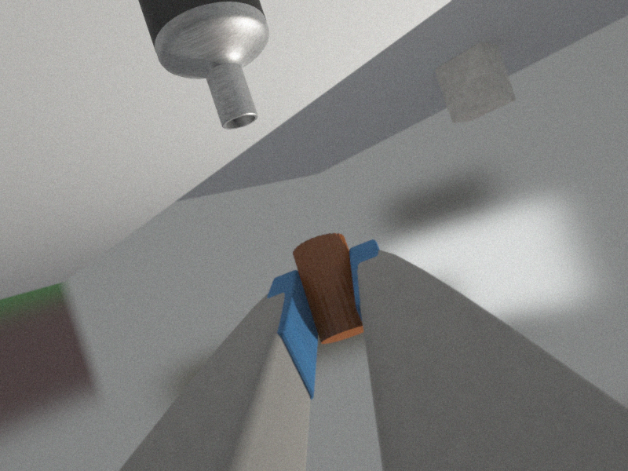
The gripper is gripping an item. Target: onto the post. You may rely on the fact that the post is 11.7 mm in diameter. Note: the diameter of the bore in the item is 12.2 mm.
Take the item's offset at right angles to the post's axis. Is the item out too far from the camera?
No
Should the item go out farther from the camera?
Yes
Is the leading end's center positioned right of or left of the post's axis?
Right
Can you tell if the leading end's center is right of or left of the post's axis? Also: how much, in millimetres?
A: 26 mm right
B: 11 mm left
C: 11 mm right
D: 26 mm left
C
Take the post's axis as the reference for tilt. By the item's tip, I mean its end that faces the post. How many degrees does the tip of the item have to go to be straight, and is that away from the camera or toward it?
20.6°, toward the camera
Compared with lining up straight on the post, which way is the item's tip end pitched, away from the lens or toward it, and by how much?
Away from the lens, 20.6°
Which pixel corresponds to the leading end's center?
(318, 245)
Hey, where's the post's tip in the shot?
(240, 122)
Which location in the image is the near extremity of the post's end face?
(237, 116)
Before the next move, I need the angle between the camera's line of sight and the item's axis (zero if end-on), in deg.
70.5°
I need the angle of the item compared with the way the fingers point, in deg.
55.9°
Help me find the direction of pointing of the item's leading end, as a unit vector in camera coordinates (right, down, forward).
[-0.30, -0.88, 0.36]
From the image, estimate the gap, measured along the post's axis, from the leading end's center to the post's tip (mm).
44 mm
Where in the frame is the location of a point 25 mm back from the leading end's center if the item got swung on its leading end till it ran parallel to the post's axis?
(344, 322)
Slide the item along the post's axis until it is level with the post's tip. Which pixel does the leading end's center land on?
(272, 109)
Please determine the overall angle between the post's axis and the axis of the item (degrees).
20.6°
